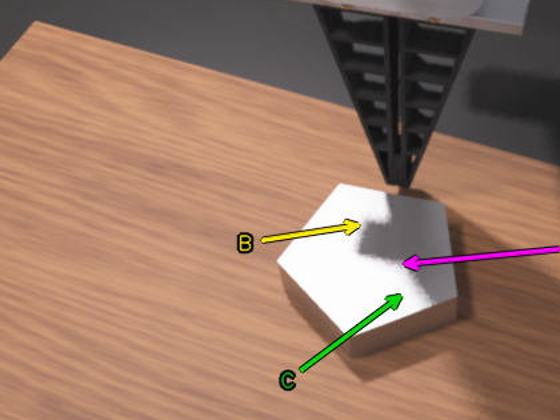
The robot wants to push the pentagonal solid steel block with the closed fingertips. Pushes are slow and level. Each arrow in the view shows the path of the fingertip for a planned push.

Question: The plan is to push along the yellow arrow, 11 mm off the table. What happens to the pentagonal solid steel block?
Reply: It slides, and turns clockwise by about 25° (seen from above).
